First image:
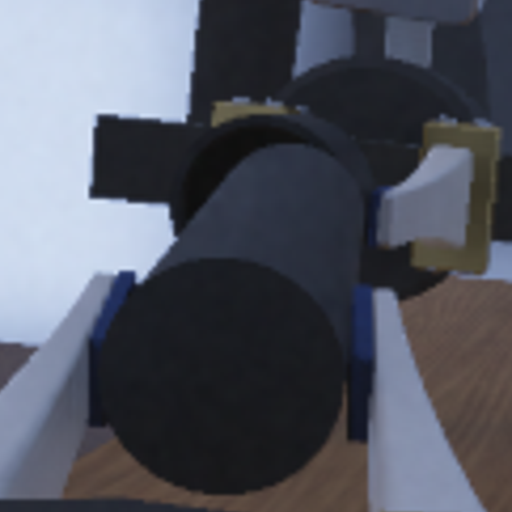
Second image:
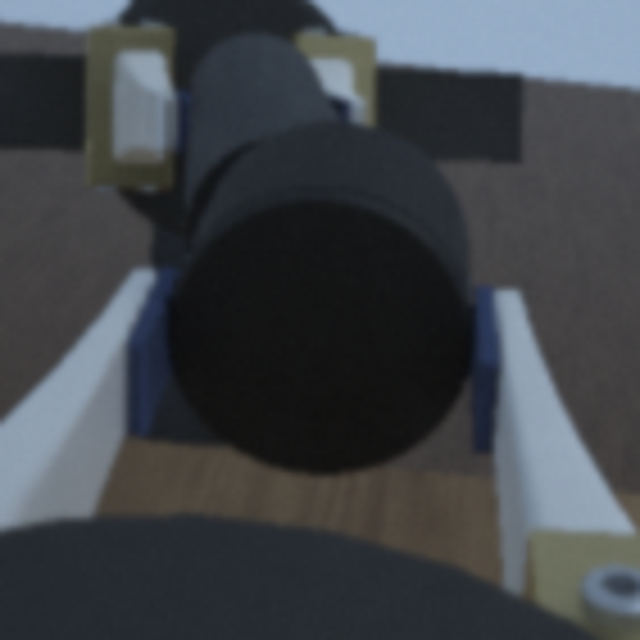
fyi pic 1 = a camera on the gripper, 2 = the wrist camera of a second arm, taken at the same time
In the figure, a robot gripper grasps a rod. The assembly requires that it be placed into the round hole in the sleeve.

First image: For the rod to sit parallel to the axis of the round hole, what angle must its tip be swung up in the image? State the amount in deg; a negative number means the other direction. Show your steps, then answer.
Tip at (290, 217)
50 mm back along its center line: (262, 283)
If it were straight, that would be at (208, 247)
The difference has a component of 35.4 px down in the image
At about 7.81 px/mm, that's 35.4 / 7.81 = 4.5 mm
Its tail end leans asin(4.5 / 50) = 5° that way, so its tip points up in the image
Answer: -5
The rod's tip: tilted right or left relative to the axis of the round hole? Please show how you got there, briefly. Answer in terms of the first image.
Tip at (290, 217)
50 mm back along its center line: (262, 283)
If it were straight, that would be at (208, 247)
The difference has a component of 52.0 px right
At about 7.66 px/mm, that's 52.0 / 7.66 = 6.8 mm
Its tail end leans asin(6.8 / 50) = 8° that way, so its tip points left
Answer: left
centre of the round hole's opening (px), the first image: (259, 208)
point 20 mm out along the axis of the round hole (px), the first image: (229, 217)
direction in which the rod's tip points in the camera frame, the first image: [0.00, -0.17, 0.99]
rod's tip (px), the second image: (285, 232)
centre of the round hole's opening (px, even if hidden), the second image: (336, 248)
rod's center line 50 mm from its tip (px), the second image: (267, 149)
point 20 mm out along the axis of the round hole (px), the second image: (345, 197)
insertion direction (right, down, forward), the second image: [0.02, 0.31, -0.95]
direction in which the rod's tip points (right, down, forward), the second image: [0.17, 0.24, -0.96]
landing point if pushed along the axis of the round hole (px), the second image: (281, 248)
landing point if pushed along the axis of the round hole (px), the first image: (297, 214)
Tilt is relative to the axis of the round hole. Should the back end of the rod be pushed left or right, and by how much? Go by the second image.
Right, 7°
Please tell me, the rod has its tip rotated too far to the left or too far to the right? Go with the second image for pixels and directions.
Too far to the right.
